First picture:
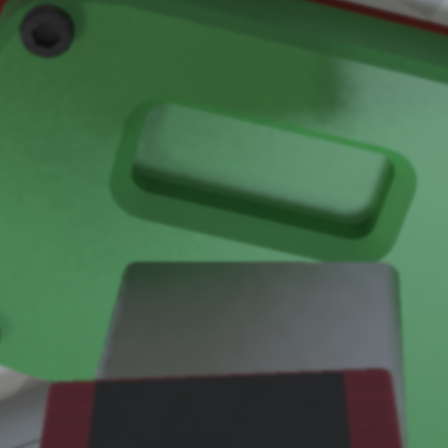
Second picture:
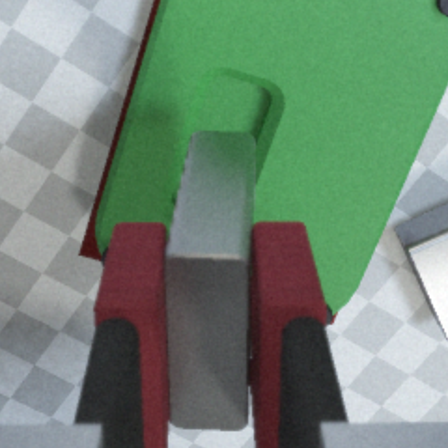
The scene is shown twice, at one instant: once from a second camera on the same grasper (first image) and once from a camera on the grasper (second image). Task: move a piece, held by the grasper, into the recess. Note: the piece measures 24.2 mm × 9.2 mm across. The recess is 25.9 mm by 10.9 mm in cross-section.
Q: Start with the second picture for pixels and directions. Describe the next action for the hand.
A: Swing the piece's rear end 4° right and 3° towards the camera, pivoting on its leading end. Turn it 18° clockwise, as seen from its rear end. Then guide it straight in.
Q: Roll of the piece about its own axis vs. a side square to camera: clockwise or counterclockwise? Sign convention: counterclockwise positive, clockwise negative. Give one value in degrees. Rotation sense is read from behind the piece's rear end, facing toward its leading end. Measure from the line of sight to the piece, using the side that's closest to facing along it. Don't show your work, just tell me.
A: 6
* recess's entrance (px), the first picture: (262, 184)
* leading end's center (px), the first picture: (261, 304)
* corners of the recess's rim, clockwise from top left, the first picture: (149, 109), (403, 169), (370, 255), (124, 198)
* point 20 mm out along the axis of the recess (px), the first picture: (263, 314)
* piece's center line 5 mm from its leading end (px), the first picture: (257, 338)
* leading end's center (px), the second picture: (222, 205)
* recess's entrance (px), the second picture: (220, 155)
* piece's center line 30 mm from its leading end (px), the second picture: (207, 343)
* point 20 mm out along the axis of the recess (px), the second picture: (222, 209)
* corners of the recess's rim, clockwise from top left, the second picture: (213, 75), (276, 94), (227, 229), (167, 211)
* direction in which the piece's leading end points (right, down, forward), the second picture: [0.08, -0.40, 0.92]
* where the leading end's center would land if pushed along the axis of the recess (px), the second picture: (221, 155)
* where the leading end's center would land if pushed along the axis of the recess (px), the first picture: (261, 185)
